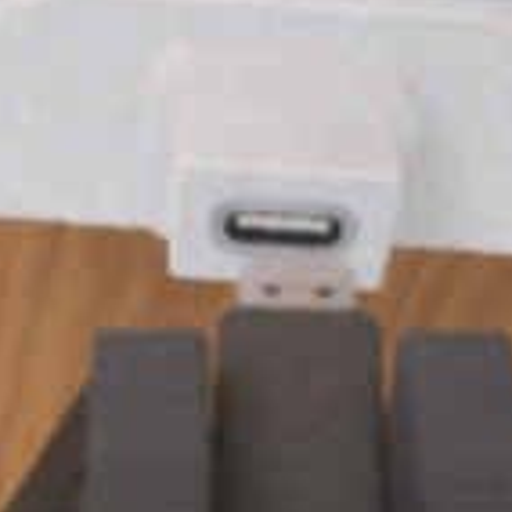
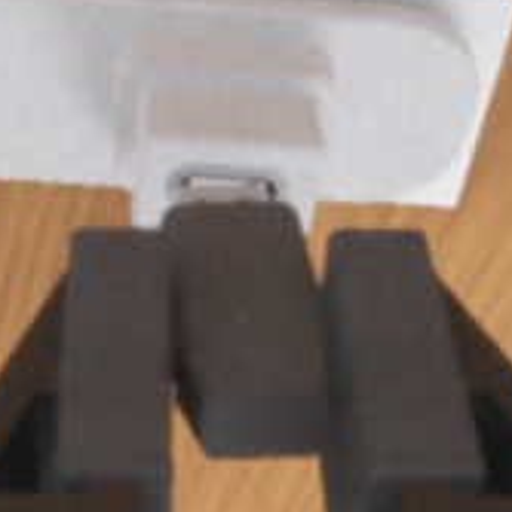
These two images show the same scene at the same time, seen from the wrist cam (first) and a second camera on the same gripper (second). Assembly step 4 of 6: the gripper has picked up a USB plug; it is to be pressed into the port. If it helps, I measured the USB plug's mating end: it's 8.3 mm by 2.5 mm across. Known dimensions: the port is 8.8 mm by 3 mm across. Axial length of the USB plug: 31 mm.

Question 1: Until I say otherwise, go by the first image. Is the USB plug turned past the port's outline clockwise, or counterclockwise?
counterclockwise
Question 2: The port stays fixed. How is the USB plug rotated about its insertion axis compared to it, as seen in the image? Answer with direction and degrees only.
counterclockwise 5 degrees
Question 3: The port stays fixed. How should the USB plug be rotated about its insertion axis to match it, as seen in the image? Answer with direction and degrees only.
clockwise 5 degrees
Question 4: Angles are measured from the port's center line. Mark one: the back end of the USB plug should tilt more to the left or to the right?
right
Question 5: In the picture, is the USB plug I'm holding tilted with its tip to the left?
No
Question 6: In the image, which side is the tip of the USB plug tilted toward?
Right
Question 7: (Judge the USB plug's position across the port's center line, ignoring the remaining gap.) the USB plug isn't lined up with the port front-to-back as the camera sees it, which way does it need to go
forward, toward the camera
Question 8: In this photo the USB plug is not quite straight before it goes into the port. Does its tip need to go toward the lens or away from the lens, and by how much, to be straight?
Away from the lens, 8°
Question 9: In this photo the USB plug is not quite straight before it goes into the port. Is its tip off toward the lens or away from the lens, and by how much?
Toward the lens, 8°
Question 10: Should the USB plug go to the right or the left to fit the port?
It should go to the left.
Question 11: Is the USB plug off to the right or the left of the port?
It's off to the right.
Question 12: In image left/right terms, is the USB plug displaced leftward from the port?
No
